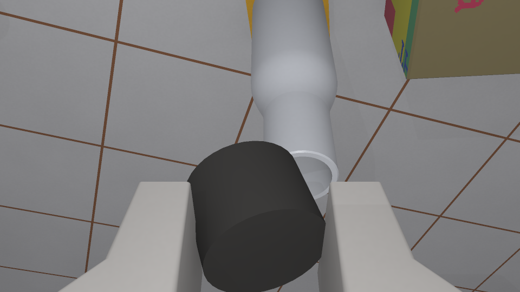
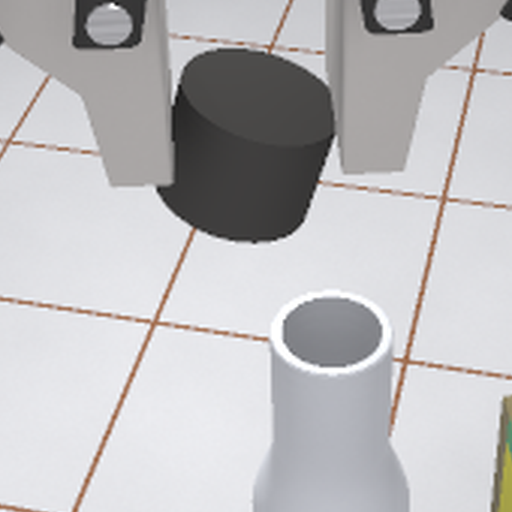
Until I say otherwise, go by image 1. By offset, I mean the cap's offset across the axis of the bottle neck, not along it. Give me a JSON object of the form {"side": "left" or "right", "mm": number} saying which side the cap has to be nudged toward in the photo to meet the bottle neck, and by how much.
{"side": "right", "mm": 10.6}
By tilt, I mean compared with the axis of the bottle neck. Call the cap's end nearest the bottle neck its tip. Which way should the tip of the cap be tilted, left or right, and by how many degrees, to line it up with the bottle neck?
Right, 16 degrees
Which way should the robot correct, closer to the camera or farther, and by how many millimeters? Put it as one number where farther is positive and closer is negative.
+12.3 mm
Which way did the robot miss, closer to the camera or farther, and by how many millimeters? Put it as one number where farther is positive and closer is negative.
-12.3 mm
